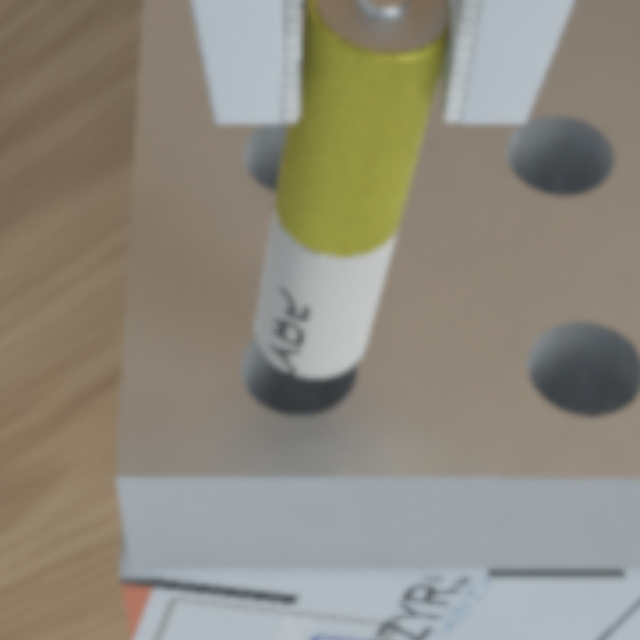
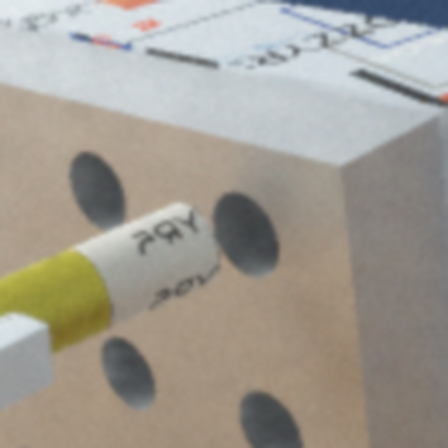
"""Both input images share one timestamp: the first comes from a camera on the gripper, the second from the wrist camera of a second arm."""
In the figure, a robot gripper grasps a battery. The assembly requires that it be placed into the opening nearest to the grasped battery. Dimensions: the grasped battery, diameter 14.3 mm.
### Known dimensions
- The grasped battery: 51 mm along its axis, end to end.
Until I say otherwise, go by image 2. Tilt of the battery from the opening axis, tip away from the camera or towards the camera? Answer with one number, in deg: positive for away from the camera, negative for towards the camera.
-5
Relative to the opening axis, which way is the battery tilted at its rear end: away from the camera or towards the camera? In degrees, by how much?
away, 5 degrees
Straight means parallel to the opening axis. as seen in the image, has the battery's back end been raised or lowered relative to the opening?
it's been raised.
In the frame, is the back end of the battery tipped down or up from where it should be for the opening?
up
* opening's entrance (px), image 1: (299, 368)
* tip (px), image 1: (310, 334)
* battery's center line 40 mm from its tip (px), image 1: (364, 86)
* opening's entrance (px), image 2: (245, 235)
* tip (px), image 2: (194, 242)
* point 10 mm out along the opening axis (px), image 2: (203, 257)
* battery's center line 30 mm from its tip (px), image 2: (46, 308)
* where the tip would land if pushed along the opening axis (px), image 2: (238, 219)
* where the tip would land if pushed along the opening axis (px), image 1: (307, 384)
